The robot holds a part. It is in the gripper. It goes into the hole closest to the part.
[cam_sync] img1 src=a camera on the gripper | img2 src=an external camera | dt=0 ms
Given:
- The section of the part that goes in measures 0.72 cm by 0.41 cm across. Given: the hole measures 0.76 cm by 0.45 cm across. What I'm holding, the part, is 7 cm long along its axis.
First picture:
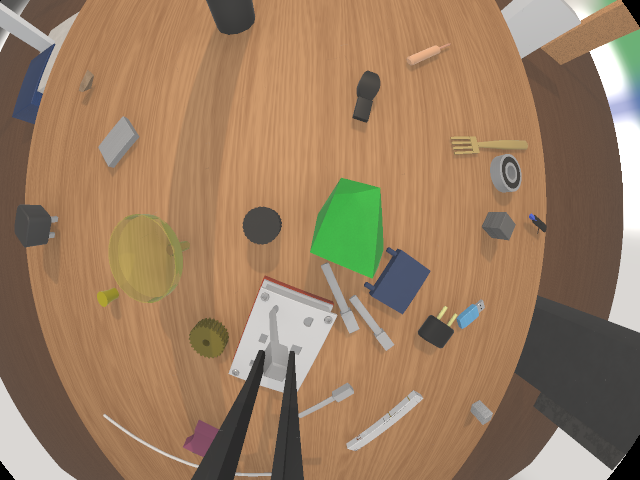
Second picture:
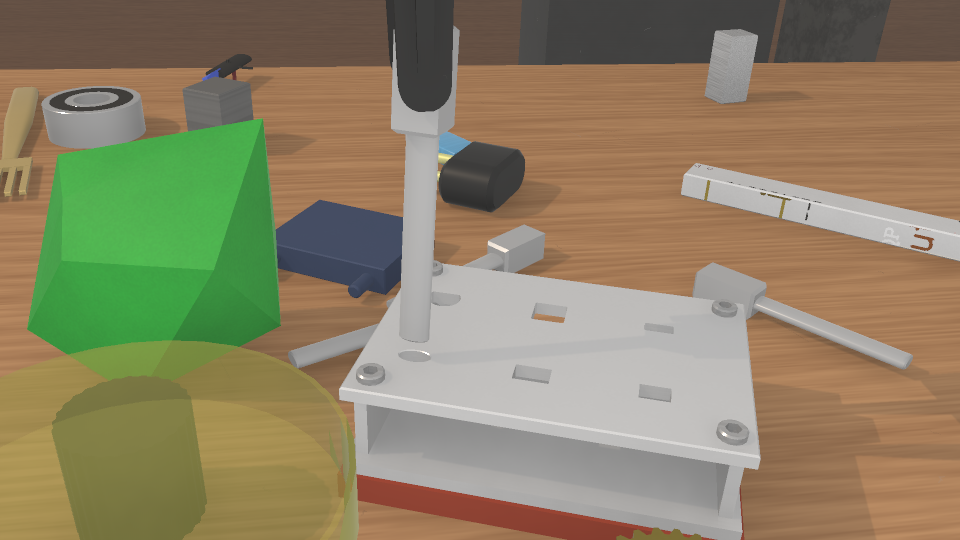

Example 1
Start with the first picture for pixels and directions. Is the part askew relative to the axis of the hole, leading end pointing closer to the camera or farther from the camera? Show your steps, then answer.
If it were straight, the part would be seen about 24° from end-on
It's seen about 26° from end-on
Its tail end leans 26 - 24 = 2° farther from the camera, so its leading end points closer to the camera
=> Closer
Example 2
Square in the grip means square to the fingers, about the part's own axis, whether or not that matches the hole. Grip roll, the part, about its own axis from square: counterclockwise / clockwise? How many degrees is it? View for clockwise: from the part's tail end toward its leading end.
Clockwise, 30°
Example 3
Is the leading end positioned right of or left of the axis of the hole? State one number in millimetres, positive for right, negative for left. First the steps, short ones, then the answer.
Leading end at (272, 312), hole at (275, 309)
Gap along the axis ≈ 5.9 mm
Pushed straight in, it lands at (273, 309)
Its miss has a component of 2.3 px left
Scale that way ≈ 1.32 px/mm
Offset = 2.3 / 1.32 = 1.7 mm
=> -1.7
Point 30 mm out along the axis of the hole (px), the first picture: (272, 327)
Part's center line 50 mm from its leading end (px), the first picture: (275, 351)
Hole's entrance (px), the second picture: (414, 355)
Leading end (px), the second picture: (414, 338)
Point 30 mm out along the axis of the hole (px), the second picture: (414, 240)
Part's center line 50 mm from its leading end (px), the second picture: (423, 122)
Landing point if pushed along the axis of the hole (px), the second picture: (414, 359)
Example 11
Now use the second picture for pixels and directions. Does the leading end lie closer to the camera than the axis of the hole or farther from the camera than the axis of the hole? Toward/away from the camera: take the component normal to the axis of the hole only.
Closer
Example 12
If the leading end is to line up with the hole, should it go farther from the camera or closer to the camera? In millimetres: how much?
Farther, 1.7 mm
